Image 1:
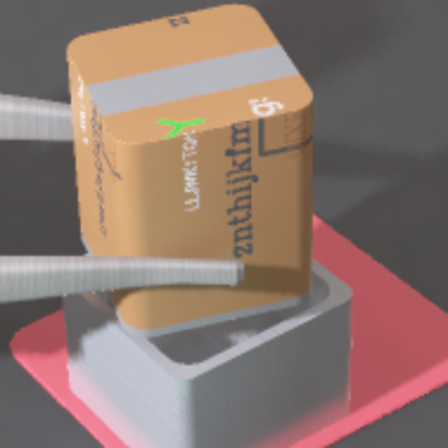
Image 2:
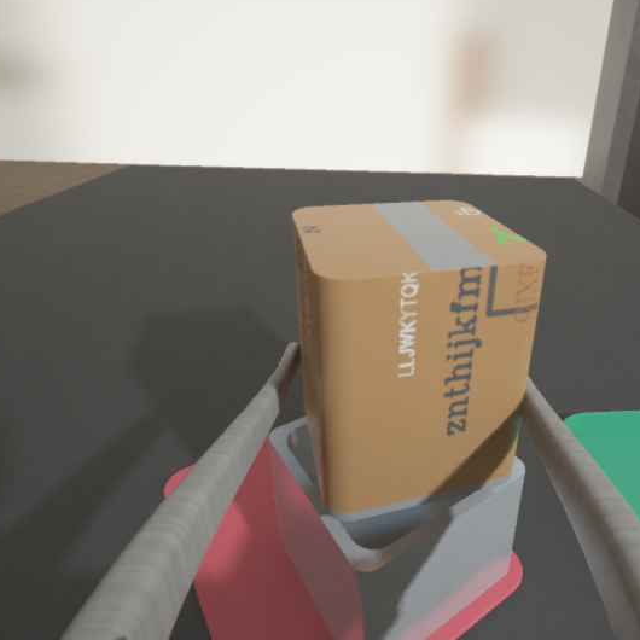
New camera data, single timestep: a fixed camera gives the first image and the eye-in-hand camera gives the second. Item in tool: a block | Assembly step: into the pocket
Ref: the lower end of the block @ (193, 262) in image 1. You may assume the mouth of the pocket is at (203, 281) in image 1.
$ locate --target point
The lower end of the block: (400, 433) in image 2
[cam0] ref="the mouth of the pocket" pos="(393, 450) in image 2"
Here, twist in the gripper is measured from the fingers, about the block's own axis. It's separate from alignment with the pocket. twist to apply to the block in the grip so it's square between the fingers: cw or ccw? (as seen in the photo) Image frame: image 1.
cw
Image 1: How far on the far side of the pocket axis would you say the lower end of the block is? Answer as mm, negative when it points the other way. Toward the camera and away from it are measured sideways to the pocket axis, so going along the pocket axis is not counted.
-2
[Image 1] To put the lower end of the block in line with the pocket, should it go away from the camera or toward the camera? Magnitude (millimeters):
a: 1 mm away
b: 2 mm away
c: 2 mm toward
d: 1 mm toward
b
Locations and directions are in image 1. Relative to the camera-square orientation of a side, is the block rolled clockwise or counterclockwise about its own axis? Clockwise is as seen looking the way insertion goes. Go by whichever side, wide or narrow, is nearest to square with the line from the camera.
Counterclockwise
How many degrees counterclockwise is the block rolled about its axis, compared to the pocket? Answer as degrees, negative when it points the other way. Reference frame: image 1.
-19
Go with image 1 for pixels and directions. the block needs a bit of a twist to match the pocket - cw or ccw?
ccw
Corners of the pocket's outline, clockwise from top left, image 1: (70, 270), (221, 200), (341, 293), (183, 371)
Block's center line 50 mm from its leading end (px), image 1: (188, 130)
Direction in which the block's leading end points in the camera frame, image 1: [0.14, 0.80, 0.59]
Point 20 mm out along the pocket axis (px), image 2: (394, 403)
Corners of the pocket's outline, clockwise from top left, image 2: (279, 434), (411, 380), (515, 467), (365, 560)
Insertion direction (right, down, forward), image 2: [-0.04, 0.92, 0.40]
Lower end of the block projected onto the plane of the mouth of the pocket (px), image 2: (399, 456)
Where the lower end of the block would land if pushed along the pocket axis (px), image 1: (194, 286)
